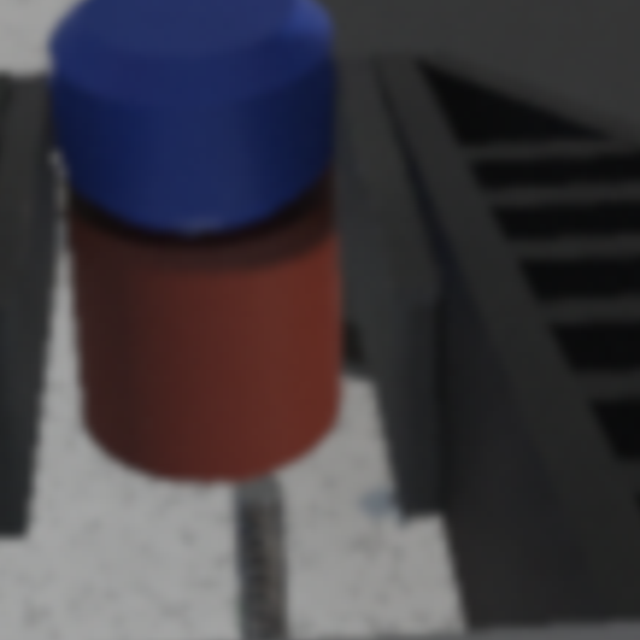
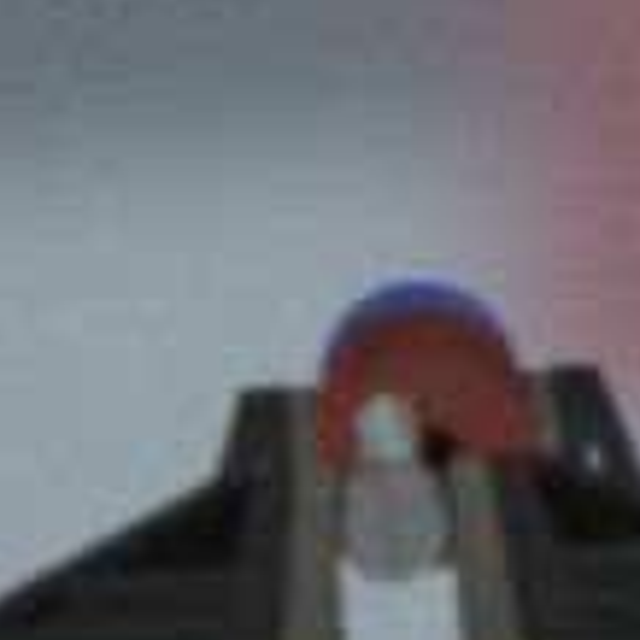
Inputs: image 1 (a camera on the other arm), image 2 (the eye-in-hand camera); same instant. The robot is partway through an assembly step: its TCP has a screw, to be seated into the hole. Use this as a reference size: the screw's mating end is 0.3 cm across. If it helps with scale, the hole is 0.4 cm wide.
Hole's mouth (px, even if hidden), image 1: (211, 407)
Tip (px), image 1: (257, 486)
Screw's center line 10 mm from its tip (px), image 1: (264, 622)
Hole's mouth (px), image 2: (429, 463)
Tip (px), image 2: (387, 418)
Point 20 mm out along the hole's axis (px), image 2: (441, 562)
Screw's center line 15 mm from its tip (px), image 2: (392, 491)
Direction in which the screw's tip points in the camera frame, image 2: [-0.01, -0.22, 0.98]
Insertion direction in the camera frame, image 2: [-0.01, -0.22, 0.98]
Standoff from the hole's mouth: 10 mm
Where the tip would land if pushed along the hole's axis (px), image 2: (385, 379)
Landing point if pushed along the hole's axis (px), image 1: (250, 345)
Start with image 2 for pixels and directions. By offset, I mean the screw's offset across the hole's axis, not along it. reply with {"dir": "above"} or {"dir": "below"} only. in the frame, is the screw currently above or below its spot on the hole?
{"dir": "above"}
